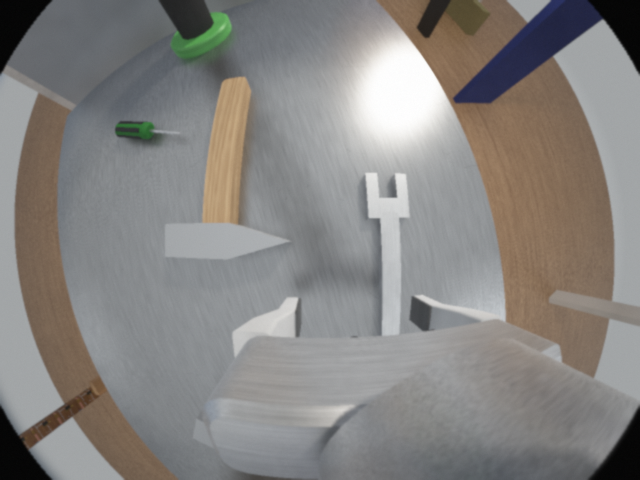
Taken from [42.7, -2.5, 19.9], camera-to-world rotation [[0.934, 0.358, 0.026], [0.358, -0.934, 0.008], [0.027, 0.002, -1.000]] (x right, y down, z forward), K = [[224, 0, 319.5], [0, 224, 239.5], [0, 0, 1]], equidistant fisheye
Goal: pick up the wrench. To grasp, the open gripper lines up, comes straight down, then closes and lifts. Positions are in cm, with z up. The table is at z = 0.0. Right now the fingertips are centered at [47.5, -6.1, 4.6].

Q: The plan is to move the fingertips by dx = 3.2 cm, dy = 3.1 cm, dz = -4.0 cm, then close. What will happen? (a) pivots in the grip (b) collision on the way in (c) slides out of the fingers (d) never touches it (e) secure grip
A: e

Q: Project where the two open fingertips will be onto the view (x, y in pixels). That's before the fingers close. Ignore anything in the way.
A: [350, 277] and [431, 275]

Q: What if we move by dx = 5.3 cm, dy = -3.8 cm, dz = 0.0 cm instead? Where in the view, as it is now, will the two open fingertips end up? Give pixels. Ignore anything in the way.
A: [349, 372] and [439, 361]

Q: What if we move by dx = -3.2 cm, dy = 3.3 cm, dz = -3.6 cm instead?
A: [281, 249] and [376, 250]

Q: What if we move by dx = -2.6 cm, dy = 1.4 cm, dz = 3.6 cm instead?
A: [263, 291] and [408, 291]

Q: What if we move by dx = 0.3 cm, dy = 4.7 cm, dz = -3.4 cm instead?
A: [326, 249] and [416, 250]
